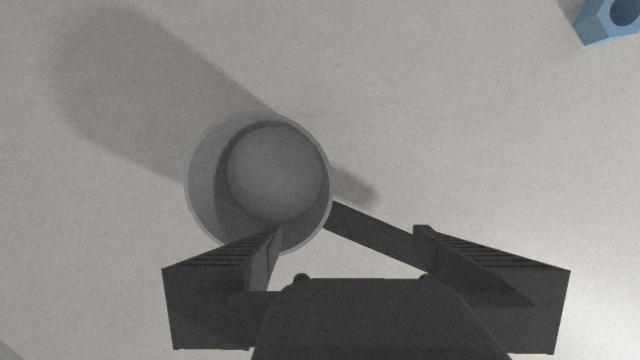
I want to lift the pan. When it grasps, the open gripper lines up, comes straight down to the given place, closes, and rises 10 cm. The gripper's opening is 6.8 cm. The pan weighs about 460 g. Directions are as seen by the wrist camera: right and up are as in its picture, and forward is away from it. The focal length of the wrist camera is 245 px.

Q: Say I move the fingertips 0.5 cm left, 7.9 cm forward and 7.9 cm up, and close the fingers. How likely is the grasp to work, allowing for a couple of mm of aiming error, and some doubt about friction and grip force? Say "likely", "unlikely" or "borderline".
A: unlikely

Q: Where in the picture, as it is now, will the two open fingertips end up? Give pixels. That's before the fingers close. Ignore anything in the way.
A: (289, 121) and (370, 120)

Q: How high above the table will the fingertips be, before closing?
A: 3.5 cm
